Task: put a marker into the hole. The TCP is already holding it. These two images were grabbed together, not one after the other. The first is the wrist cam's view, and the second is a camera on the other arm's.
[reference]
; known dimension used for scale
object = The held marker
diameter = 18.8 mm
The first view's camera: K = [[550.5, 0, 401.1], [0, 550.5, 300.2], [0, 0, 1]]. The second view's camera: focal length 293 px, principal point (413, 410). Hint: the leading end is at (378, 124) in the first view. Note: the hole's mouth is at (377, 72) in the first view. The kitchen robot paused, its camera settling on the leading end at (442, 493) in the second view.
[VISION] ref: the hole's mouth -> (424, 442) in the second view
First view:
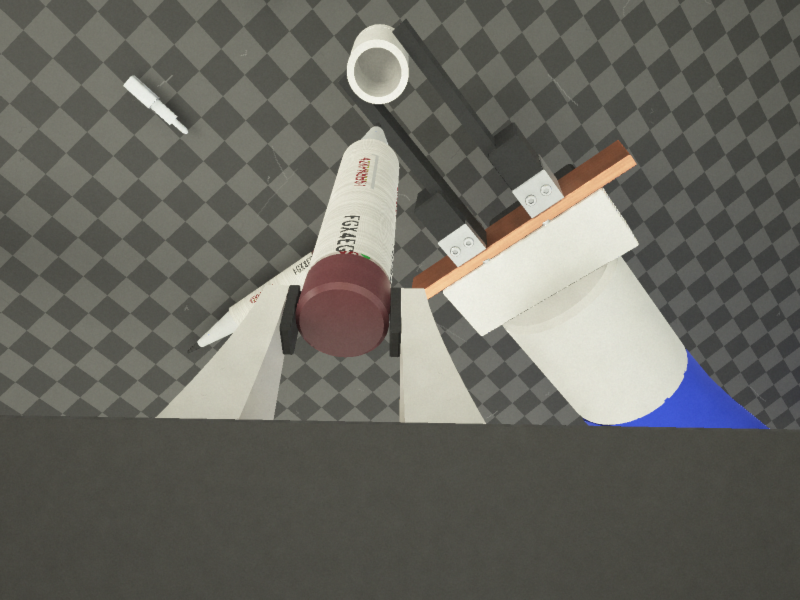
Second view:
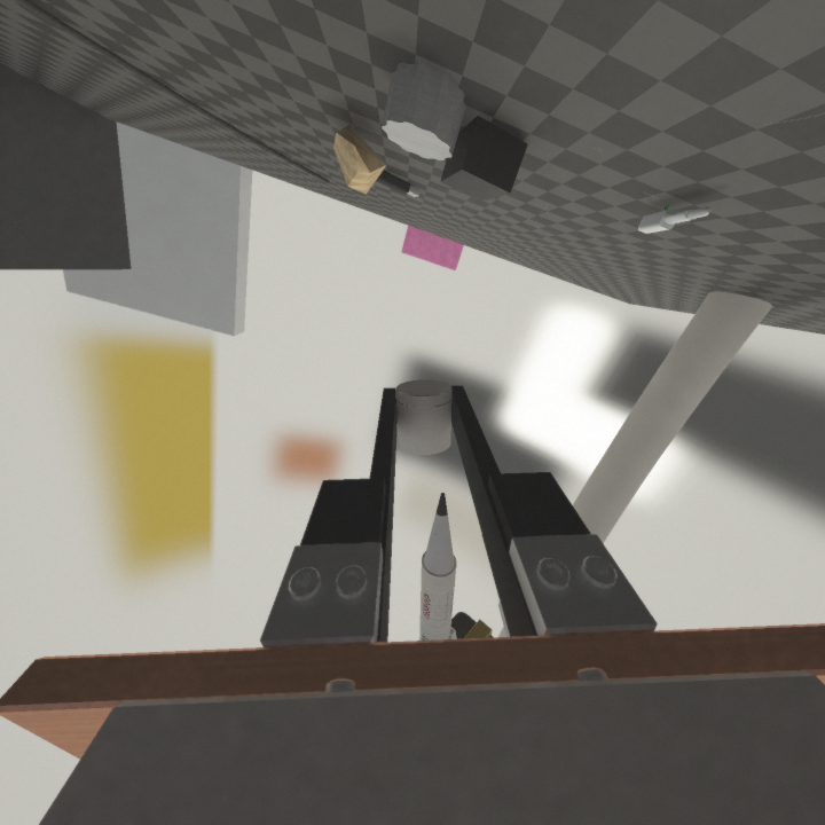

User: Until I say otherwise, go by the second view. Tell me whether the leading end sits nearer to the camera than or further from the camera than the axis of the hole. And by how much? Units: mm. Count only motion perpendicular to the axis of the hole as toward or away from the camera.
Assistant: nearer, 9.9 mm
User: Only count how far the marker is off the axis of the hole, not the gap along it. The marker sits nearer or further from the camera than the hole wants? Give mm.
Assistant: Nearer, 9.9 mm.
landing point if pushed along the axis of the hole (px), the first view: (380, 105)
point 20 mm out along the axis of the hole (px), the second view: (425, 477)
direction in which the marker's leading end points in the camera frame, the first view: [0.02, -0.57, 0.82]
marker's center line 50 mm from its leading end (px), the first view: (369, 173)
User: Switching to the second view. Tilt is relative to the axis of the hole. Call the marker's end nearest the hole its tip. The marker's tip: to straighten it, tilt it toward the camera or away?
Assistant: Away, by 3°.
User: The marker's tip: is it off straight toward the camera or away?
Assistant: Toward, by 3°.
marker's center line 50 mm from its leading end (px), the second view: (438, 567)
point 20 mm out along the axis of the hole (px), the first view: (375, 88)
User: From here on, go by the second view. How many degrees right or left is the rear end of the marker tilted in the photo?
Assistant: 2° left.
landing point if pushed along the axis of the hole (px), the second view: (443, 452)
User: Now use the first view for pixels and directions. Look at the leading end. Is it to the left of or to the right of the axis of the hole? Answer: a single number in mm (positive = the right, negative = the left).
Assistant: 3.1
